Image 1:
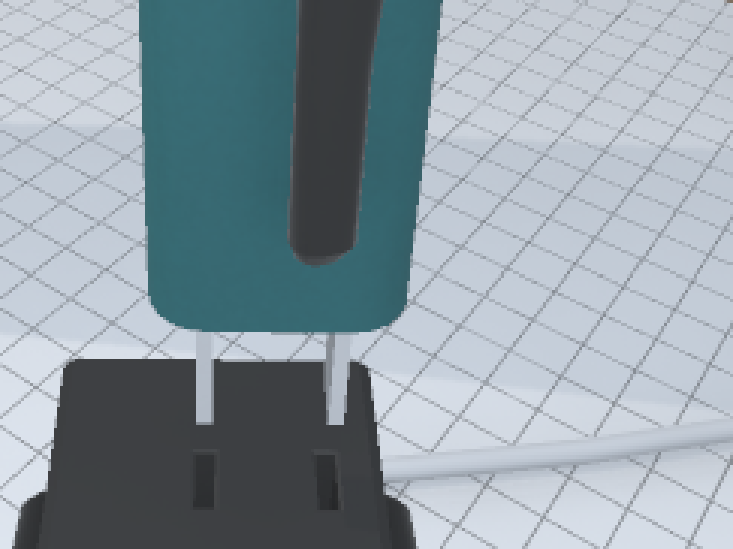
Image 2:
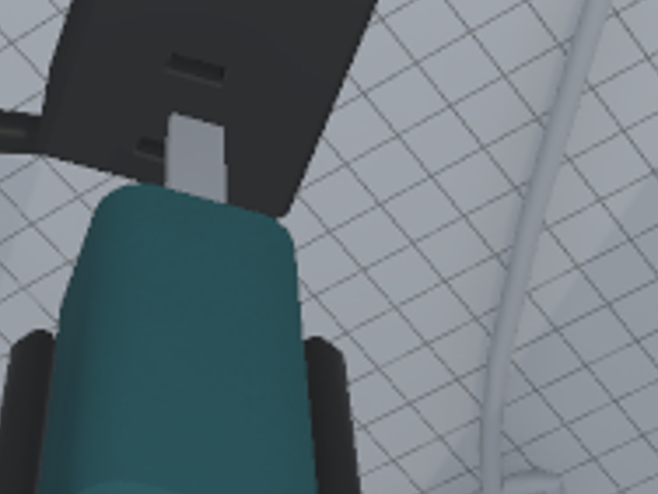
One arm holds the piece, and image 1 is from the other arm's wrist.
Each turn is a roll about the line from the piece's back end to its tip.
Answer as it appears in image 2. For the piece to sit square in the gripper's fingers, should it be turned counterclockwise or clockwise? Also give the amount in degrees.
counterclockwise, 17°
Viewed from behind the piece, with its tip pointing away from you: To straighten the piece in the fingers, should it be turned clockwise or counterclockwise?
counterclockwise
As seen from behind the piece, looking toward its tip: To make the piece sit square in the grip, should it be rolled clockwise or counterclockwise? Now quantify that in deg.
counterclockwise, 17°
